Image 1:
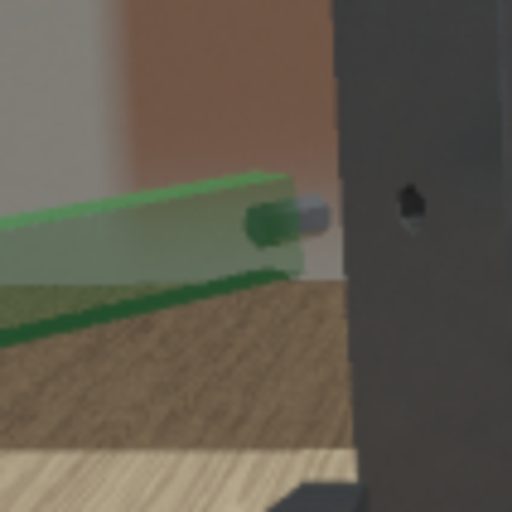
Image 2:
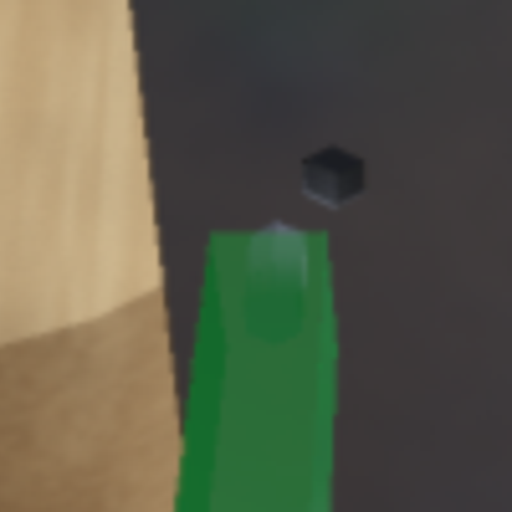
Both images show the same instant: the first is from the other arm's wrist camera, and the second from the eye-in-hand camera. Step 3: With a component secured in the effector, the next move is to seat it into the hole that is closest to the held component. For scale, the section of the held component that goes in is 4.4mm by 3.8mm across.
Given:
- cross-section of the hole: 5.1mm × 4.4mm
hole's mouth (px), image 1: (411, 208)
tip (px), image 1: (320, 214)
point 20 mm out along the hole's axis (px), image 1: (245, 234)
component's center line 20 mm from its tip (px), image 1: (148, 250)
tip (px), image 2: (279, 246)
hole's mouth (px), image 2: (334, 176)
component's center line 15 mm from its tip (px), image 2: (266, 389)
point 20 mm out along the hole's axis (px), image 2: (321, 346)
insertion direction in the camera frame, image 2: [-0.01, -0.74, 0.67]
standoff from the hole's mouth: 9.0 mm
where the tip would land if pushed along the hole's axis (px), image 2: (287, 173)
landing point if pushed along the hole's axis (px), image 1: (391, 203)
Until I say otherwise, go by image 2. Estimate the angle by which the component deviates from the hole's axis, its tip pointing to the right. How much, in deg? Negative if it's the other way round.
-1
